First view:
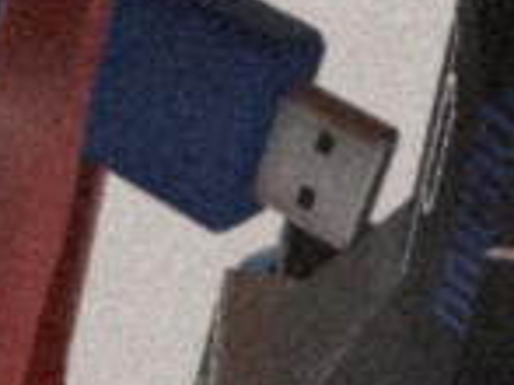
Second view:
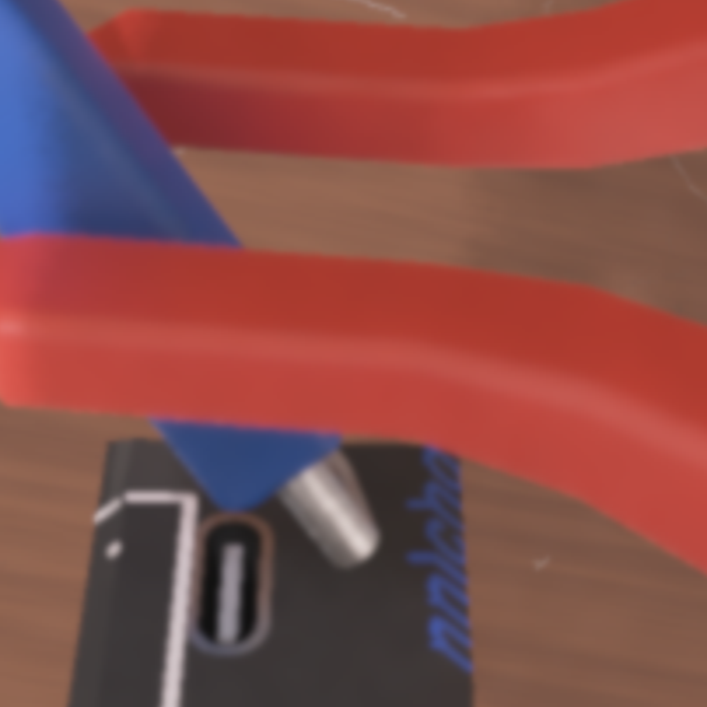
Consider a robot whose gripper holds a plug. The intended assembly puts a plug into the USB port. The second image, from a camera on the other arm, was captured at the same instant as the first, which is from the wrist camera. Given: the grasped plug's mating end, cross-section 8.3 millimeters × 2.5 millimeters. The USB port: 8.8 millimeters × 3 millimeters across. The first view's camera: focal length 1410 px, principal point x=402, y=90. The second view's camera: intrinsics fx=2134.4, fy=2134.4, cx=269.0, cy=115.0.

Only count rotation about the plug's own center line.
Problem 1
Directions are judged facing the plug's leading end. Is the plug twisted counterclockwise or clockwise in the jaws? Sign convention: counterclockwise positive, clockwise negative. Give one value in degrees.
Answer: -20
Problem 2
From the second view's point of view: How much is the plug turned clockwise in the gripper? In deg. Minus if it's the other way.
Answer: -20
